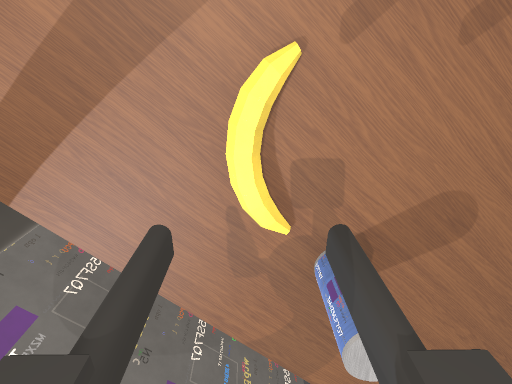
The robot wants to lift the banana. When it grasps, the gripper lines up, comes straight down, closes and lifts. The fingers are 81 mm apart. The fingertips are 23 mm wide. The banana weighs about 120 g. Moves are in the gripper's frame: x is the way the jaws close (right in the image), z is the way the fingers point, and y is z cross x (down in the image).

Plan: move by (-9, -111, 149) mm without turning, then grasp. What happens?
A finger hits the banana on the way in.

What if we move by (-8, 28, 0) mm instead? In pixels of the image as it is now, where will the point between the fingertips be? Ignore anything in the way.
(235, 283)

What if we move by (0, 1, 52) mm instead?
(250, 201)
